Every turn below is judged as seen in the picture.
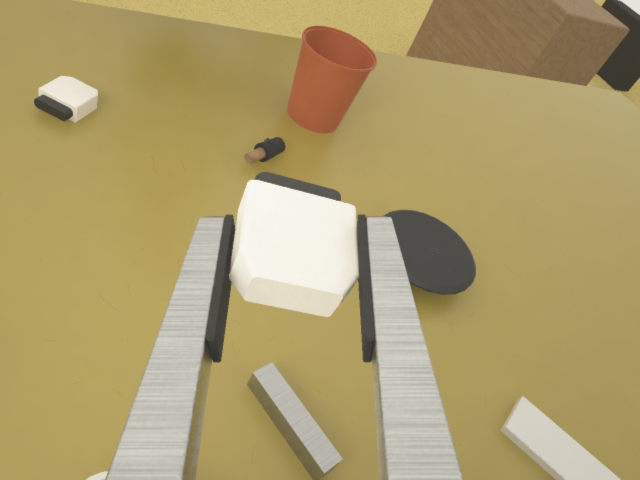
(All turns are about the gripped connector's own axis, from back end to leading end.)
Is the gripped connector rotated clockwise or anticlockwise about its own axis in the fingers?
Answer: Clockwise
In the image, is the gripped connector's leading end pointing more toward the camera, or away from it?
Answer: Away
